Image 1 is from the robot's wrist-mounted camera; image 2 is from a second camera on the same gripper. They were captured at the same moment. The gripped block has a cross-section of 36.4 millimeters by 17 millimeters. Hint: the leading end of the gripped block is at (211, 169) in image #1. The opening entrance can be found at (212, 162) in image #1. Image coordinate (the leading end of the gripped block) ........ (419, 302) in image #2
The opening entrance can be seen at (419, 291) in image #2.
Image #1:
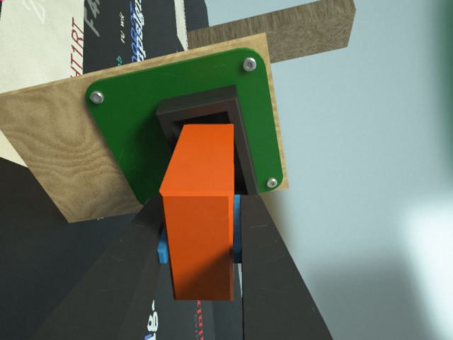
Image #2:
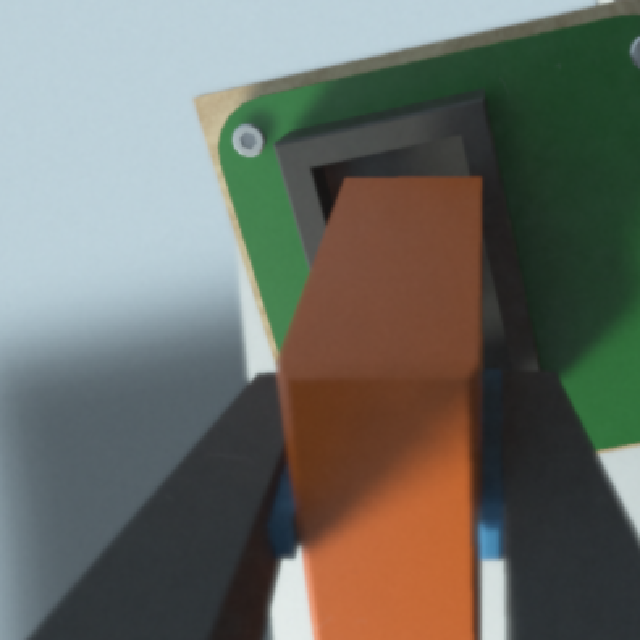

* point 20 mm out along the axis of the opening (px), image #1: (209, 197)
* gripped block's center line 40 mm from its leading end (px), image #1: (201, 240)
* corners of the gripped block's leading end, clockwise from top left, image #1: (187, 126), (230, 125), (231, 207), (193, 207)
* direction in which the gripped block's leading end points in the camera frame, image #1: [0.02, -0.48, 0.88]
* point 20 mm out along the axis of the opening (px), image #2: (406, 346)
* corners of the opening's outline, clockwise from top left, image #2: (309, 167), (460, 134), (520, 406), (382, 431)
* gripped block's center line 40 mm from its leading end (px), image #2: (392, 500)
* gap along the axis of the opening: 4.6 mm
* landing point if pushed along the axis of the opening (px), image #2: (421, 291)
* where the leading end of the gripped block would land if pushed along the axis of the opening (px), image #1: (211, 162)
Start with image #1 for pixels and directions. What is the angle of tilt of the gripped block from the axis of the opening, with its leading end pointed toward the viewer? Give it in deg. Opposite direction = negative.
-9
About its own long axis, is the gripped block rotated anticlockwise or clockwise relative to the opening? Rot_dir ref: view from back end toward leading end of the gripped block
clockwise
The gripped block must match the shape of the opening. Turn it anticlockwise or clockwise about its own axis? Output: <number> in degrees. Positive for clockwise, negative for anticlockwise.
-12
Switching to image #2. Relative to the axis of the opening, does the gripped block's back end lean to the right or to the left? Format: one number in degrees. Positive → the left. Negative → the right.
-2
